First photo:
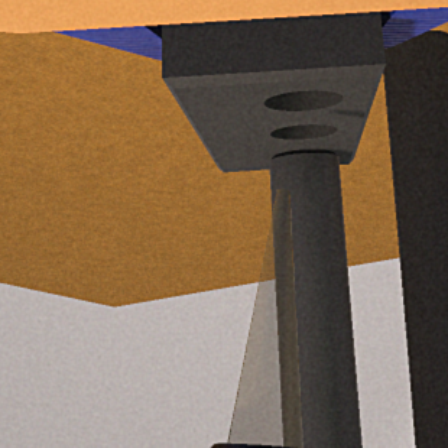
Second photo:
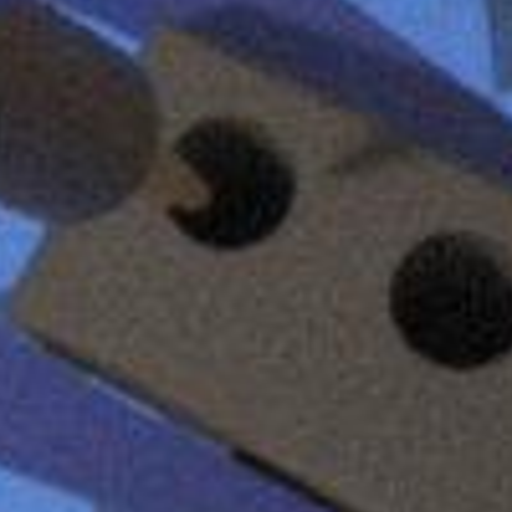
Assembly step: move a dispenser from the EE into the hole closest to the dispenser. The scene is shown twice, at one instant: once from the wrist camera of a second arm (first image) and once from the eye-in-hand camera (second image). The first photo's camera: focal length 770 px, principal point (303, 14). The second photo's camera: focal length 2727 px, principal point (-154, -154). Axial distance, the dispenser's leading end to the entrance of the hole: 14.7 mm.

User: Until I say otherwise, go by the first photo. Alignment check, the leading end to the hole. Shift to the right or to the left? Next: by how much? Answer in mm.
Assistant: right, 4 mm
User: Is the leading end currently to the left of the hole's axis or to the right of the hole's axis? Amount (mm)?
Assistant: left, 4 mm
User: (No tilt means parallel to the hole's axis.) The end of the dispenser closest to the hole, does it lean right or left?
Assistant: It leans right.
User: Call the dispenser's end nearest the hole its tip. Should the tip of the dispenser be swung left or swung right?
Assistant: It should be swung left.
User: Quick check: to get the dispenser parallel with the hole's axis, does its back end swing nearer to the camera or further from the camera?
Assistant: further
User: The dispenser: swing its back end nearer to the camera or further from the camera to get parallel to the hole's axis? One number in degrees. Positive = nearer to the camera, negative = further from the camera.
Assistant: -11
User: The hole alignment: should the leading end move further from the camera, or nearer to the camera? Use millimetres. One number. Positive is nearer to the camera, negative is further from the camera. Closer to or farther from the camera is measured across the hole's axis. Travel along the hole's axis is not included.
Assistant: 0
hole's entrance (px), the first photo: (303, 101)
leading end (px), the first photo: (283, 191)
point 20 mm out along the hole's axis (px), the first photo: (311, 222)
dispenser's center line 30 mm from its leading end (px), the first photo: (268, 394)
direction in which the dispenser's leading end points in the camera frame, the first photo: [0.06, -0.85, 0.52]
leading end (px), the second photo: (200, 196)
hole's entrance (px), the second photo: (227, 182)
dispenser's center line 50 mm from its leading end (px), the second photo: (13, 100)
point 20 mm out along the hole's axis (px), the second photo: (214, 144)
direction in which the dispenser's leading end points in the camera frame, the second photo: [0.41, 0.26, 0.88]
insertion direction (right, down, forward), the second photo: [0.19, 0.29, 0.94]
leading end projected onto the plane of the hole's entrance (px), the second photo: (210, 221)
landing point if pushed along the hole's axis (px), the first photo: (278, 103)
